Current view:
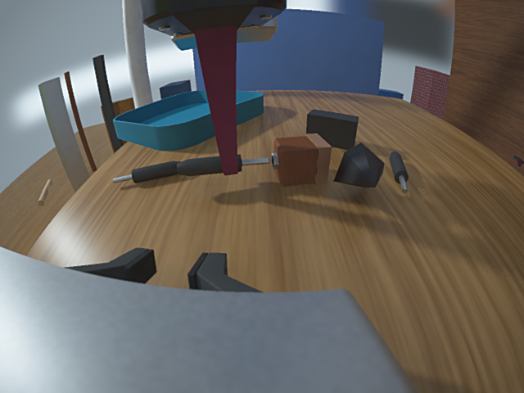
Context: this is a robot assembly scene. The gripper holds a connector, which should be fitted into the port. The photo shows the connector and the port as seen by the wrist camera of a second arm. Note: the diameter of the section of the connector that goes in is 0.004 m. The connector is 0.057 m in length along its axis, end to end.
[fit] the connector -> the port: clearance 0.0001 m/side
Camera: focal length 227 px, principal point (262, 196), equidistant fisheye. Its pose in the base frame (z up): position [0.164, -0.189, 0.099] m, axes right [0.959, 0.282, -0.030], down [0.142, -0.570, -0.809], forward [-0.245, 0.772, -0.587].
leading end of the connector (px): (269, 160)
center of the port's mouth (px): (272, 161)
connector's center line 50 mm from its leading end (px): (189, 167)
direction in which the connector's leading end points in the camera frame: [0.98, -0.10, 0.17]
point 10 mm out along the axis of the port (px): (257, 162)
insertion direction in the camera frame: [0.98, -0.13, 0.13]
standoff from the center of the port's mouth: 2 mm
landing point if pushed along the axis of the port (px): (272, 160)
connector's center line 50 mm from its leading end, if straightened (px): (190, 170)
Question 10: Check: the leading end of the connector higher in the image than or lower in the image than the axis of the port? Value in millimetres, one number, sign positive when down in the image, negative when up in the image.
0
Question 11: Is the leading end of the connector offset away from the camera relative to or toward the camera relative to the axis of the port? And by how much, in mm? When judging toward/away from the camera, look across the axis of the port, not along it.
Unclear from this view: probably between 4 mm toward and 11 mm away. A closer look or another angle would help.
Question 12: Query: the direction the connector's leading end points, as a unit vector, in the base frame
[0.89, 0.46, -0.05]
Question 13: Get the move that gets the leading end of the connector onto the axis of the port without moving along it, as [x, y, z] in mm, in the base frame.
[0.4, -0.7, 0.0]
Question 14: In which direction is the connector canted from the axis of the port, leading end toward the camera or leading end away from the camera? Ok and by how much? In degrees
away, 2 deg
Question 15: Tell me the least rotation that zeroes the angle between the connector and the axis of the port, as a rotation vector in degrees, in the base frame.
[1, -3, -1]
